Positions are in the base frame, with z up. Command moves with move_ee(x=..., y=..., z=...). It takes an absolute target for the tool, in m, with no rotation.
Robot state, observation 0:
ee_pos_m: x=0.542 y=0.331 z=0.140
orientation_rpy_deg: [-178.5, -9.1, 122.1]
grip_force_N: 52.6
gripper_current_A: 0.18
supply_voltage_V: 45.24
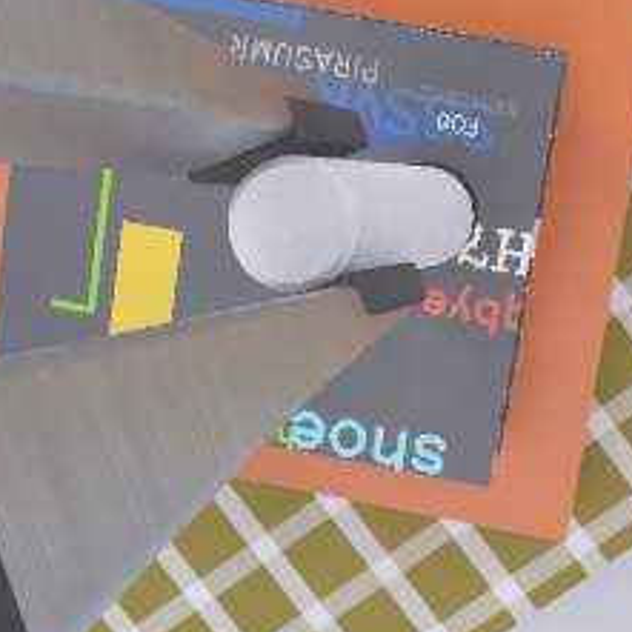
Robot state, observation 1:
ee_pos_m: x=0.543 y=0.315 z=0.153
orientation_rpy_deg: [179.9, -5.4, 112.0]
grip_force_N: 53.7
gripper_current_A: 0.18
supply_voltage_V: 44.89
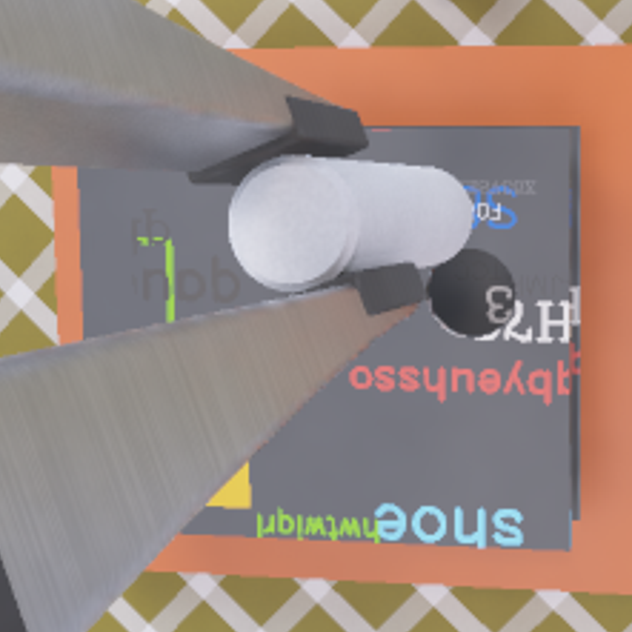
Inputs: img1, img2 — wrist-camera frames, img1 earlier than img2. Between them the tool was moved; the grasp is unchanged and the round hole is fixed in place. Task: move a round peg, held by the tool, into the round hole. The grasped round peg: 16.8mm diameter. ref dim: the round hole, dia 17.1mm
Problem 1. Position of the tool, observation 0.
x=0.542 y=0.331 z=0.140
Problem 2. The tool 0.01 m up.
move_ee(x=0.543, y=0.315, z=0.163)
